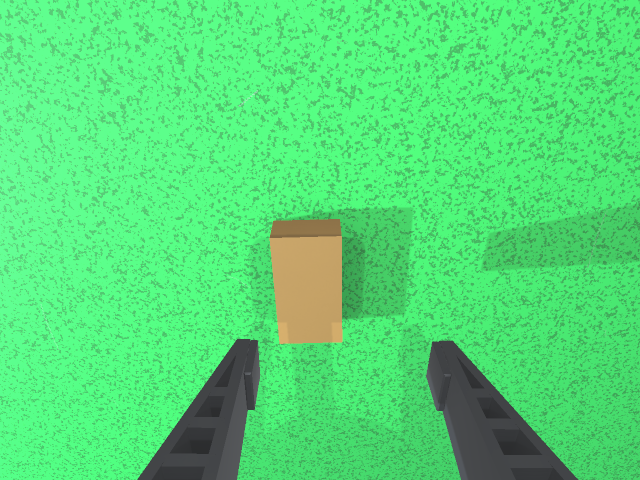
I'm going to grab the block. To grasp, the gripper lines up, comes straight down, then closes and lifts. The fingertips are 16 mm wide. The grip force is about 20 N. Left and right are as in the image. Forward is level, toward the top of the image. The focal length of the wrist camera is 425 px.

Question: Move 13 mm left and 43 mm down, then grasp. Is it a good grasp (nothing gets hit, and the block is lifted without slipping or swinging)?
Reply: Yes.

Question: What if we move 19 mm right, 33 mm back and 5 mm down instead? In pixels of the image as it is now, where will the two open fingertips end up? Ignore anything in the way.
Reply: (316, 411) and (464, 412)

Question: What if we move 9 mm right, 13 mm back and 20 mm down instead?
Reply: (289, 346) and (434, 347)

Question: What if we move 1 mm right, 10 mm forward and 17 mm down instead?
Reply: (266, 304) and (425, 305)

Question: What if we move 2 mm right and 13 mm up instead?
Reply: (261, 387) and (446, 388)
